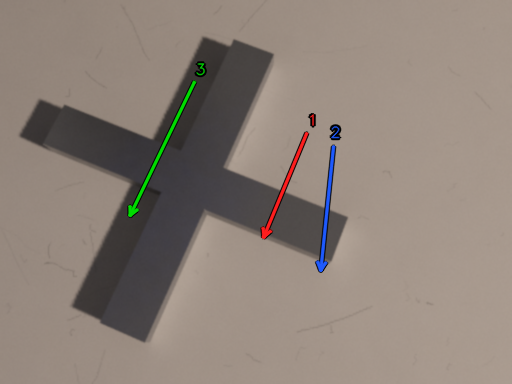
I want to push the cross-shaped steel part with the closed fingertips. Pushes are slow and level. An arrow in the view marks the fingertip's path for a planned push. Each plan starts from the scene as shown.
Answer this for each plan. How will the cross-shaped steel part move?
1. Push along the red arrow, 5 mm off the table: It slides, and turns clockwise by about 20° (seen from above).
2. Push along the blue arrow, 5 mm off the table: It slides, and turns clockwise by about 20° (seen from above).
